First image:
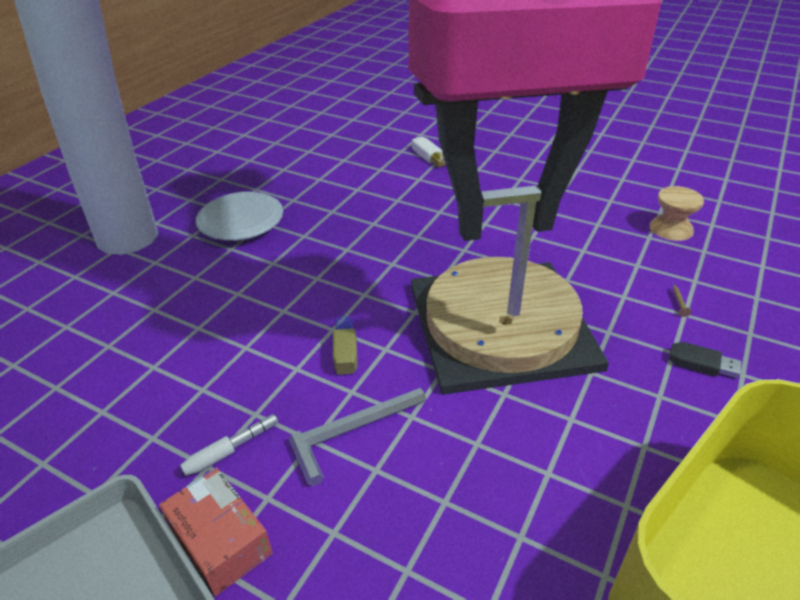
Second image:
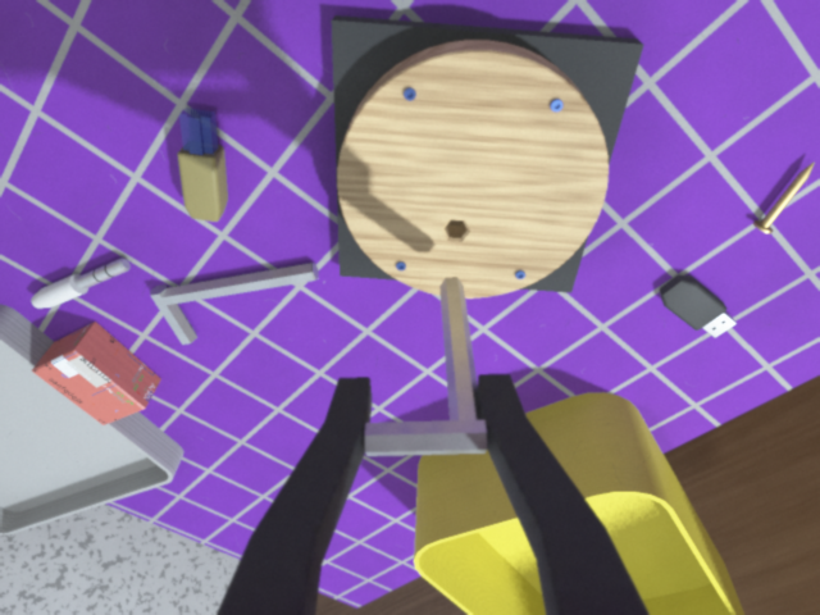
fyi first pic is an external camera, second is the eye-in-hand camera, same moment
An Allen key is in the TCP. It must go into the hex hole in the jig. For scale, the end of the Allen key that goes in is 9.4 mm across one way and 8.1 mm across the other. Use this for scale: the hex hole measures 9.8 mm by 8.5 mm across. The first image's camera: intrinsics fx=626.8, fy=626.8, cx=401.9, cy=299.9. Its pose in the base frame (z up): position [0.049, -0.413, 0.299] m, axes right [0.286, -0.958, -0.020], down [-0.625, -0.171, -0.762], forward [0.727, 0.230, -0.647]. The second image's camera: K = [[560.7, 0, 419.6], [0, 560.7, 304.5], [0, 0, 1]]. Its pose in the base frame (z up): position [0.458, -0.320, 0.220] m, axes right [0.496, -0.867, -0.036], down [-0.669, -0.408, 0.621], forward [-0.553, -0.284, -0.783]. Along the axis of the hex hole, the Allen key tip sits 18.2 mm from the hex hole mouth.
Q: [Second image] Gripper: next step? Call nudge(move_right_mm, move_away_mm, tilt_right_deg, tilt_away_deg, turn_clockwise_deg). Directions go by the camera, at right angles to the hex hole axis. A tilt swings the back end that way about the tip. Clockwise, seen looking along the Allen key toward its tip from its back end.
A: nudge(2.2, -14.1, -3, 5, 5)
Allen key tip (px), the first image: (513, 312)
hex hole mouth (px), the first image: (505, 319)
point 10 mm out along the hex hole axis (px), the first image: (506, 307)
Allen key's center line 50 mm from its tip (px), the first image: (523, 242)
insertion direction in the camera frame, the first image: [0.02, 0.76, 0.65]
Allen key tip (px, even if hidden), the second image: (451, 285)
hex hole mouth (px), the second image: (455, 230)
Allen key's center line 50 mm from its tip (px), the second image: (460, 366)
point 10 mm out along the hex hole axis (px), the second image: (456, 243)
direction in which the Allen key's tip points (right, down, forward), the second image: [-0.01, -0.55, 0.83]
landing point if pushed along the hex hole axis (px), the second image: (451, 259)
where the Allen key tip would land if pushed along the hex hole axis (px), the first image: (510, 334)
